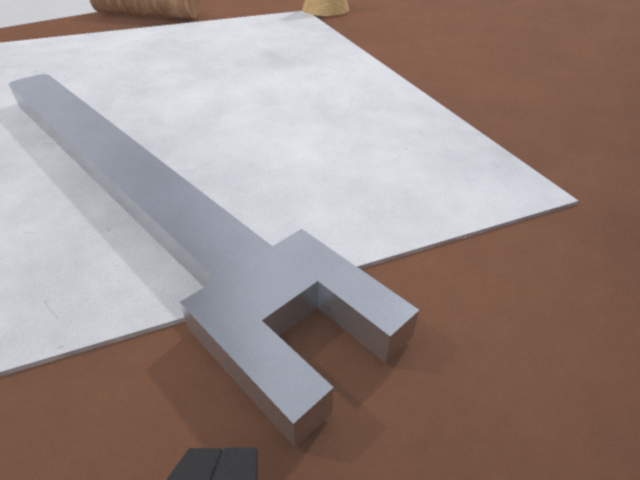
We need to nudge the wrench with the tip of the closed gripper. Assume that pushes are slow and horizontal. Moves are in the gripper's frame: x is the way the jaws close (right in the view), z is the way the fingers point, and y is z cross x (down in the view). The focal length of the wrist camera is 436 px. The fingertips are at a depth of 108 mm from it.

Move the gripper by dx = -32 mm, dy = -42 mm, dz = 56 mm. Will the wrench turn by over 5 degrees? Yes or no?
No

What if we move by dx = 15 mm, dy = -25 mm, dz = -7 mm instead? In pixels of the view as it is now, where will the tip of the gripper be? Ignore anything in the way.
(279, 381)

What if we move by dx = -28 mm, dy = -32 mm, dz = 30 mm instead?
(150, 308)

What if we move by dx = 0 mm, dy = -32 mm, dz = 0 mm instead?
(219, 339)
